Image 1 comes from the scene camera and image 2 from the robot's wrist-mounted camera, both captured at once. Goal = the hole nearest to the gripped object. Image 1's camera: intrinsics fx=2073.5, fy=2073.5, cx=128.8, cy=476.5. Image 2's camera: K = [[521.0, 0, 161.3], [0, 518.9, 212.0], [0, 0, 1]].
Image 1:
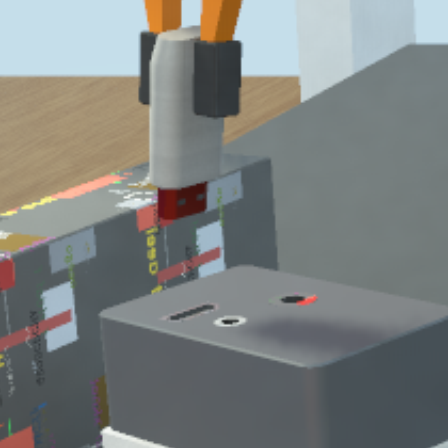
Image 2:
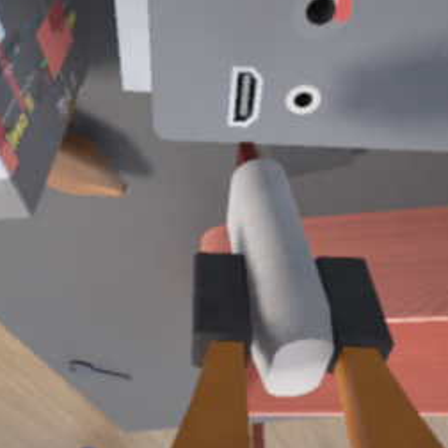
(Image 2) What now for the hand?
Tilt the gripped object's tail end 9° left, pivoting on its tip. Then slide it straight in.
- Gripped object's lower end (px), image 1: (184, 213)
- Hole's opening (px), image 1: (192, 312)
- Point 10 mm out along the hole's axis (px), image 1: (189, 274)
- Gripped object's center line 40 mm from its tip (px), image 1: (188, 54)
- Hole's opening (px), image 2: (245, 97)
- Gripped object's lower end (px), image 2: (246, 167)
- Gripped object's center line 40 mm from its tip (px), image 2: (290, 338)
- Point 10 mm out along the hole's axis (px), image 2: (245, 122)
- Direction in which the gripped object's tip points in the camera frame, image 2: [-0.05, -0.71, 0.70]
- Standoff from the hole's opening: 25.5 mm
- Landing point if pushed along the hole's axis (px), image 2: (245, 97)
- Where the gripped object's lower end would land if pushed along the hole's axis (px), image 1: (192, 312)
